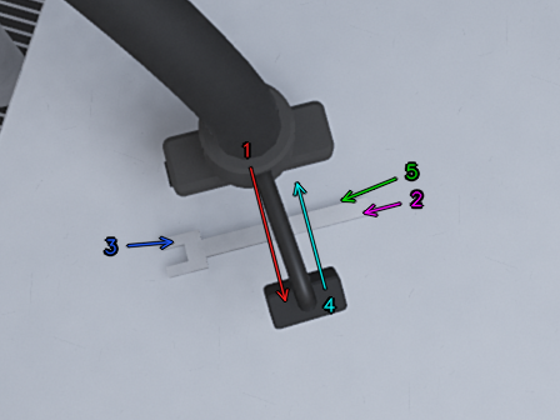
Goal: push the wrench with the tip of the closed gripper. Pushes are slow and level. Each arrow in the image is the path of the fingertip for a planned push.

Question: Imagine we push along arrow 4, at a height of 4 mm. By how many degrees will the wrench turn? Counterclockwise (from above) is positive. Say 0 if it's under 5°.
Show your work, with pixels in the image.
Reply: The push goes from (325, 288) to (297, 183).
In the image, it goes mostly up.
The center of mass is at (257, 234).
The push's line passes right of the center of mass.
Pushing up, right of the center of mass, turns it counterclockwise.
Answer: 31
